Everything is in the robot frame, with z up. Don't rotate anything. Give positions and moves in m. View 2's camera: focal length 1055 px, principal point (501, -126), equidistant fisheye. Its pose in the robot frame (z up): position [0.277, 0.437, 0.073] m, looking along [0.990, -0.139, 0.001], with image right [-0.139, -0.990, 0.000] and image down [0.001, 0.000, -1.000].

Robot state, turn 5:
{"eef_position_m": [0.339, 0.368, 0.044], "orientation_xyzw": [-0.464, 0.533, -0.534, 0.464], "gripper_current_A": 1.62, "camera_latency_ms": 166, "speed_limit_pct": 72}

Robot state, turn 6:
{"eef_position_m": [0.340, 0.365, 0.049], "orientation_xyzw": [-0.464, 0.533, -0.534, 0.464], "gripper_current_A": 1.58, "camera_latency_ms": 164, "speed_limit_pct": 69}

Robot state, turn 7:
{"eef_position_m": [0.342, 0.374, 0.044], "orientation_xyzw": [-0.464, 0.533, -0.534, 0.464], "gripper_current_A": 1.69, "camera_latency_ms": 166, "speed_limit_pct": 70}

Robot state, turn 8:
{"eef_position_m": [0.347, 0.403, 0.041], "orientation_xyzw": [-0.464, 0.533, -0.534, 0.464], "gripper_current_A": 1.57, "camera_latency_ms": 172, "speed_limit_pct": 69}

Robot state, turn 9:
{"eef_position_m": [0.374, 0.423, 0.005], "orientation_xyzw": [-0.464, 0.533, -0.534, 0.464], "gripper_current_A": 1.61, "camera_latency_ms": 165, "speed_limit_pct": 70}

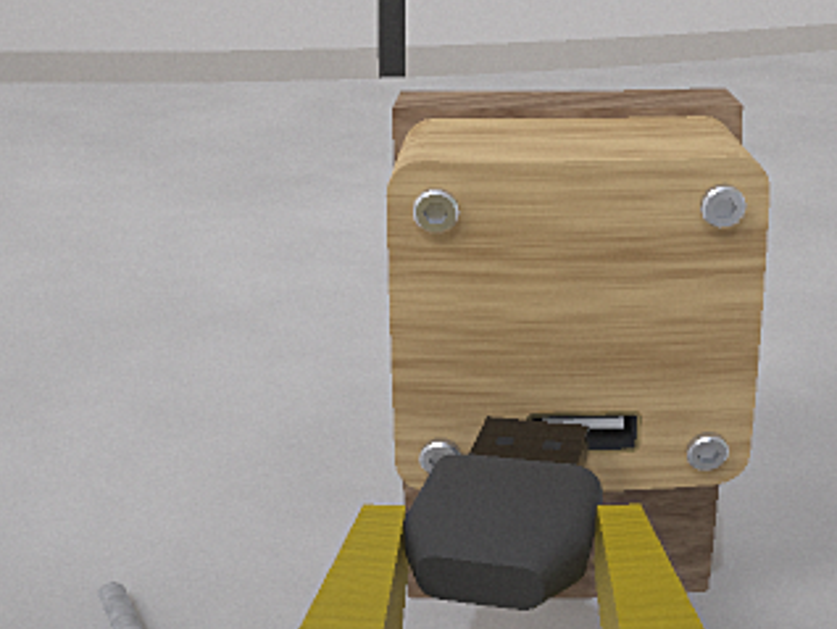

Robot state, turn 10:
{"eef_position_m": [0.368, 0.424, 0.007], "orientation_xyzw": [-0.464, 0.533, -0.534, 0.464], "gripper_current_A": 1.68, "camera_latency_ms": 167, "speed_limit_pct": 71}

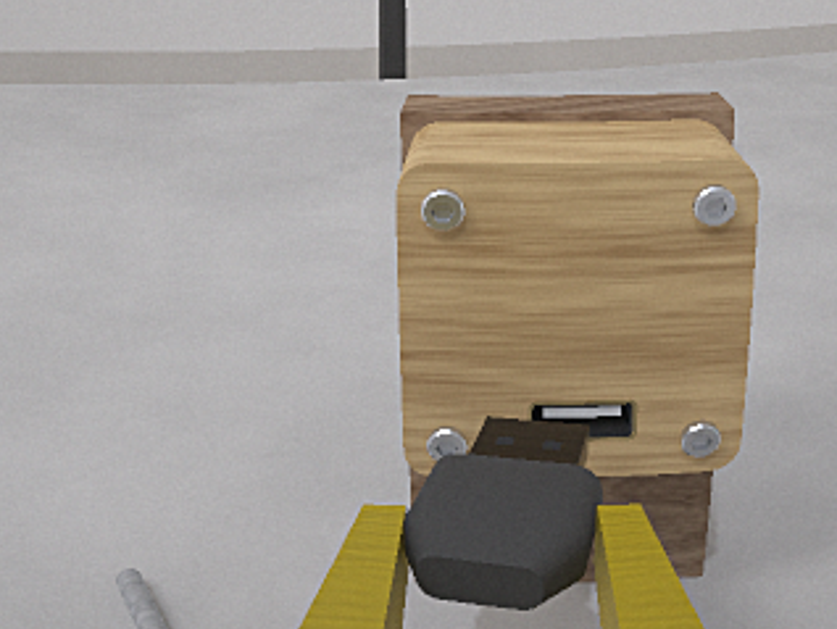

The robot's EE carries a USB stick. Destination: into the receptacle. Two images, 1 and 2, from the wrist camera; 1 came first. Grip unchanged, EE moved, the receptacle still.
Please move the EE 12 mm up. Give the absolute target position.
[0.368, 0.424, 0.019]
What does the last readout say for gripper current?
1.68 A
